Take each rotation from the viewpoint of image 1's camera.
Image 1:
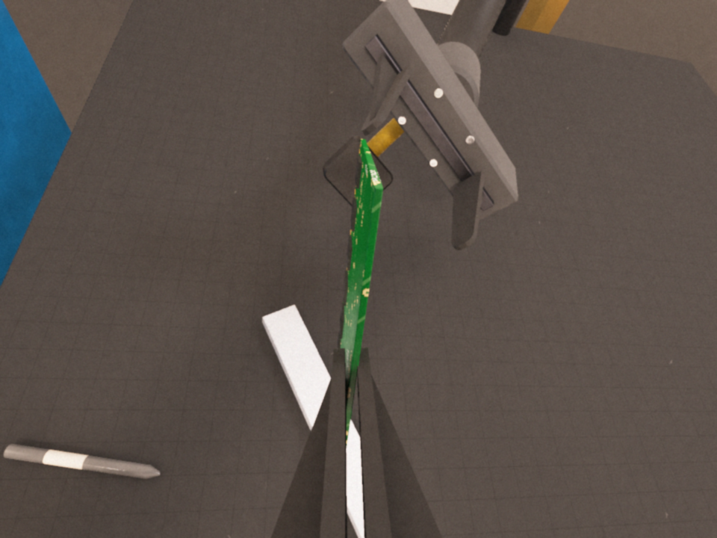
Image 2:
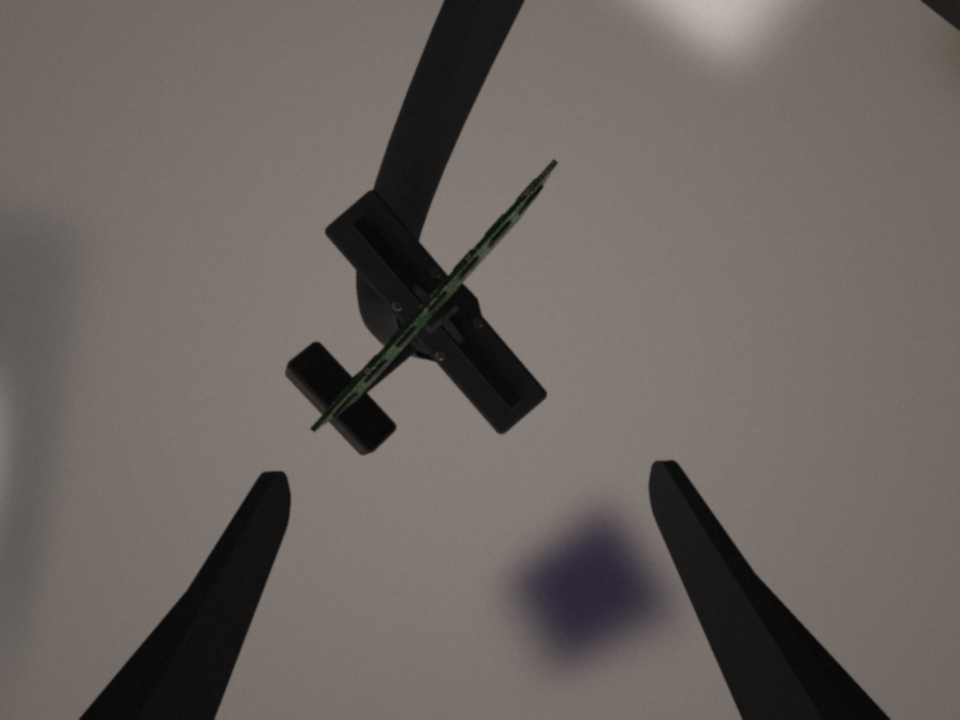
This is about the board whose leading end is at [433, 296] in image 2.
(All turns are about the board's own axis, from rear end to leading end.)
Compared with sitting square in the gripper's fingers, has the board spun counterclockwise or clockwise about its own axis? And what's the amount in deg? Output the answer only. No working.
clockwise, 7.1°

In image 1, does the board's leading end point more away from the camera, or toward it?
away
